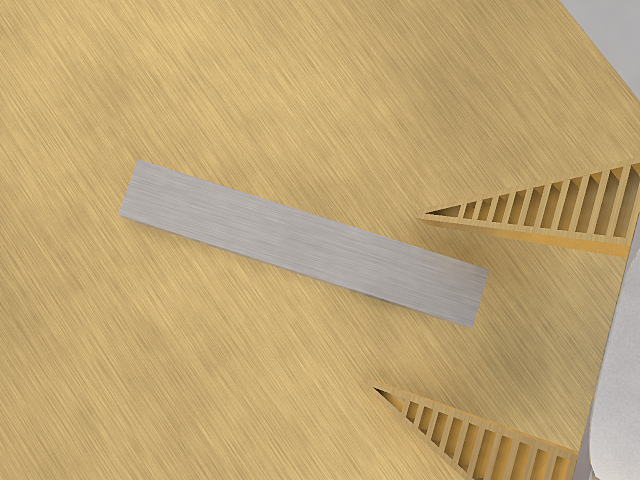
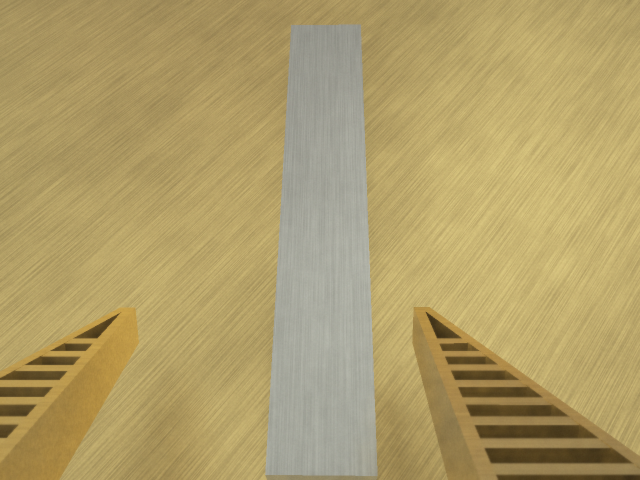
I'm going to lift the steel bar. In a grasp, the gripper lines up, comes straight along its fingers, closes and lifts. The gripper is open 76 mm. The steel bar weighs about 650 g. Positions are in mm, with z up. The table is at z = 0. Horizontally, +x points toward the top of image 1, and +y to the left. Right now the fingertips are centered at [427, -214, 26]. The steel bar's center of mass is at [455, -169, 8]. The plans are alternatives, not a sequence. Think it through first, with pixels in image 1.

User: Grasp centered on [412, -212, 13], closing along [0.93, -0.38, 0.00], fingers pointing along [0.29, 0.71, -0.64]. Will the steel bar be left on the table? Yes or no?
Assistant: Open fingertips: [364, 410] and [422, 260]
Their height above the table: 13 mm
Way in: a finger hits the steel bar at [445, 268].
Answer: Yes

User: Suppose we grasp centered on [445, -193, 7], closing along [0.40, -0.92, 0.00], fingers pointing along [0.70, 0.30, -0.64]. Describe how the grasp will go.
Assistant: Open fingertips: [280, 295] and [422, 234]
Their height above the table: 7 mm
Way in: a finger hits the steel bar at [442, 268].
Answer: A finger hits the steel bar on the way in.

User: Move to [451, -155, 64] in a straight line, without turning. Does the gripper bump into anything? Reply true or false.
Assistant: Path of the gripper's tip: [399, 300] to [264, 238]
Height above the table: 26 mm to 64 mm
Nothing is in the way.
Answer: false

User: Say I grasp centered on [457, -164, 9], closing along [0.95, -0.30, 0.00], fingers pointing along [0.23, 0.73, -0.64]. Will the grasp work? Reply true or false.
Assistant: Open fingertips: [269, 315] and [316, 168]
Their height above the table: 9 mm
Way in: clear.
The fingers overlap it by 18 mm from their tips.
Width at the pads: 28 mm
Once gripped, the pads press on it head-on.
Weight: about 650 g
Center of mass: [303, 244]
The pads can hold that.
Answer: true

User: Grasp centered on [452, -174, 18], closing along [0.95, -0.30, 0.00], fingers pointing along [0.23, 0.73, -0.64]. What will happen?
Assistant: Open fingertips: [289, 324] and [337, 172]
Their height above the table: 18 mm
Way in: clear.
The fingers overlap it by 4 mm from their tips.
Width at the pads: 28 mm
Once gripped, the pads press on it head-on.
Weight: about 650 g
Center of mass: [303, 244]
The pads can hold that.
Answer: It's held firmly, and lifts cleanly.

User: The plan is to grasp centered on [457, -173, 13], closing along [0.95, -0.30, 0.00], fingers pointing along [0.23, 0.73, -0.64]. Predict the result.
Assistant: Open fingertips: [287, 314] and [334, 165]
Their height above the table: 13 mm
Way in: clear.
The fingers overlap it by 12 mm from their tips.
Width at the pads: 28 mm
Once gripped, the pads press on it head-on.
Weight: about 650 g
Center of mass: [303, 244]
The pads can hold that.
Answer: It's held firmly, and lifts cleanly.

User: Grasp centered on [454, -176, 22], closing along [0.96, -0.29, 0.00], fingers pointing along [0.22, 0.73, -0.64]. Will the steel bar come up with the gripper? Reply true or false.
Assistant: Open fingertips: [293, 321] and [339, 167]
Their height above the table: 22 mm
Way in: clear.
Between the pads: nothing. They close 2 mm to the side of it.
Answer: false
